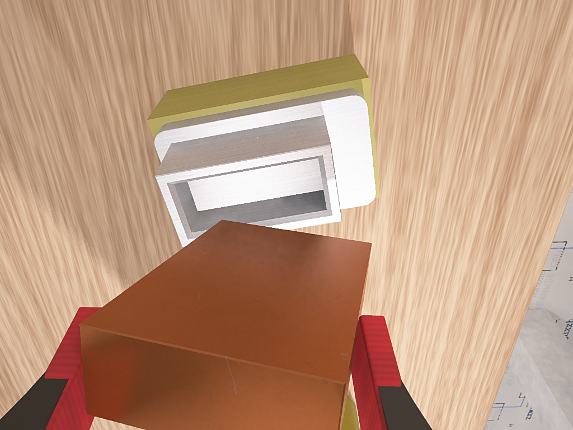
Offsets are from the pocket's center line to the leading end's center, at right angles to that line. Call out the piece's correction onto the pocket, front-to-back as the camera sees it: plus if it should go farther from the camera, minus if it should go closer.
-13.7 mm

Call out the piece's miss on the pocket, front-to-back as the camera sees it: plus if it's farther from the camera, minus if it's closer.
+13.7 mm

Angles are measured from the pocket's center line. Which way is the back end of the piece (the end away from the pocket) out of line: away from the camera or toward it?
Toward it

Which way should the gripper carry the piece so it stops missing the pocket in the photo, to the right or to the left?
It should carry it to the left.

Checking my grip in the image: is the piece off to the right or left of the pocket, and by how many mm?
Right, 16.7 mm

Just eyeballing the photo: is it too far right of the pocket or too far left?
It's too far right.

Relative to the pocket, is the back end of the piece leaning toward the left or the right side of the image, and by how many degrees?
Toward the left side, 15 degrees

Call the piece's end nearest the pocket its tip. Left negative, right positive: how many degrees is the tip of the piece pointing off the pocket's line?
15°

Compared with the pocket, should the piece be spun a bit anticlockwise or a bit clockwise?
anticlockwise

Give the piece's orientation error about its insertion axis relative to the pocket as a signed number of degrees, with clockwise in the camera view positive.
14°
